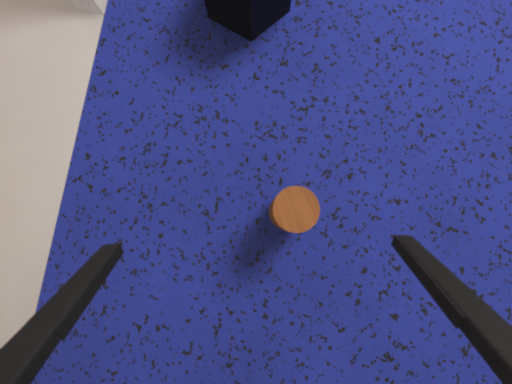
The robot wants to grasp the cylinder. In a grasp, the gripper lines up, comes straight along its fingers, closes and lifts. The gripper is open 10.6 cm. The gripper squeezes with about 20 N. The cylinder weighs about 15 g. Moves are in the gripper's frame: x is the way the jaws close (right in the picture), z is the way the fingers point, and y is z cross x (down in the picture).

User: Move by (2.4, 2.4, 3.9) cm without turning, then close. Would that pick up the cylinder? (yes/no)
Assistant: no

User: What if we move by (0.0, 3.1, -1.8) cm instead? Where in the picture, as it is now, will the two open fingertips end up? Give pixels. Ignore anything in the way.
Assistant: (122, 341) and (397, 332)

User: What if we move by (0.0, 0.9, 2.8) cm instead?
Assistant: (153, 225) and (359, 218)
